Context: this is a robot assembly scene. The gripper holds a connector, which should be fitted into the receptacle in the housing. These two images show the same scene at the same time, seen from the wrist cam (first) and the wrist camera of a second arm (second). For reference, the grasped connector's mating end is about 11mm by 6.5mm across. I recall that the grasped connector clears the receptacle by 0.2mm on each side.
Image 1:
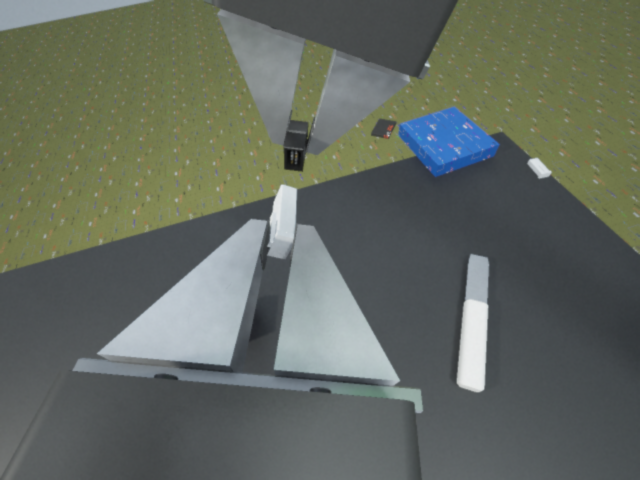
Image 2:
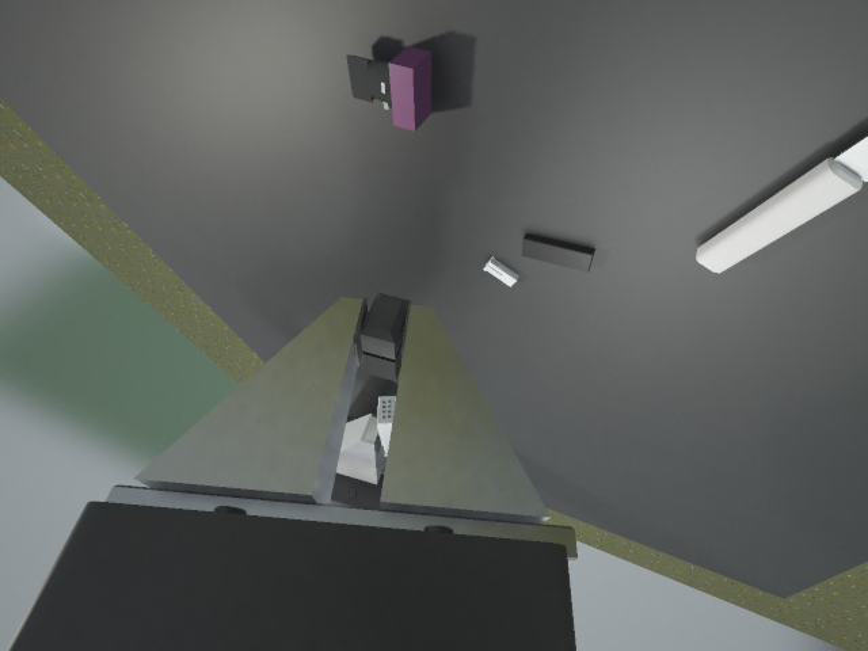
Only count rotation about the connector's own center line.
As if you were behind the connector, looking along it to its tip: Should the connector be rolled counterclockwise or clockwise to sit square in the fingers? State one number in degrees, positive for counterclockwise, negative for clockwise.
19
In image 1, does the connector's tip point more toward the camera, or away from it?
away
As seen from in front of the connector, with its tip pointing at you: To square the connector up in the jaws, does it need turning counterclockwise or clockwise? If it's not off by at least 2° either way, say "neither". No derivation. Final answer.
clockwise
